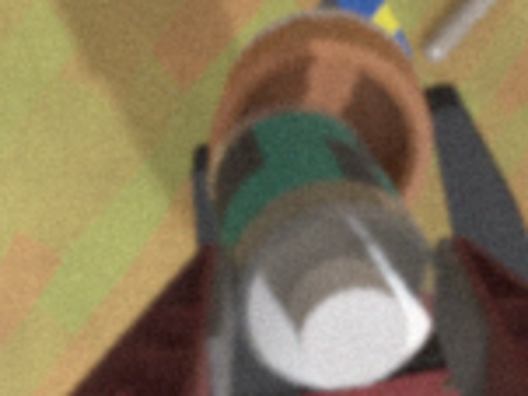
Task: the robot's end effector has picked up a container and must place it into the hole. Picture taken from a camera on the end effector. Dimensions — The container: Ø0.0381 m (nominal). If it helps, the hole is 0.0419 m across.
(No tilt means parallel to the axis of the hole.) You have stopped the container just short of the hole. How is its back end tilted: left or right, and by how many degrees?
Right, 11°
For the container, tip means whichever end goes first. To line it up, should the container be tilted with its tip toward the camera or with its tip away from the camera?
Tilt it 2° with its tip toward the camera.
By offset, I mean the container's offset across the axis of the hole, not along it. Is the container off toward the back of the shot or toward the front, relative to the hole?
Toward the back
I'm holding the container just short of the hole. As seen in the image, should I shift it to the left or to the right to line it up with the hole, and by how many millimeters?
To the right, 6.9 mm
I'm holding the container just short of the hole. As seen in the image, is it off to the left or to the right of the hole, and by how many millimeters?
To the left, 6.9 mm
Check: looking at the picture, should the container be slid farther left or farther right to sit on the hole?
Farther right
